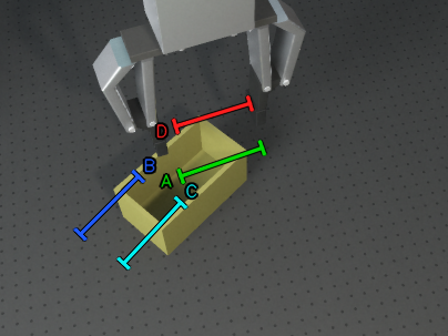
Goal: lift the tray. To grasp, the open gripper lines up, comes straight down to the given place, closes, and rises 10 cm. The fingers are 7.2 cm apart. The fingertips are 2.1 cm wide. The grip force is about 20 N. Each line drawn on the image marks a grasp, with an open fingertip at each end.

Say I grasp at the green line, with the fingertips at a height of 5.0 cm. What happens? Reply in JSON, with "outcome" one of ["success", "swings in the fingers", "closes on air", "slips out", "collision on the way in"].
{"outcome": "closes on air"}
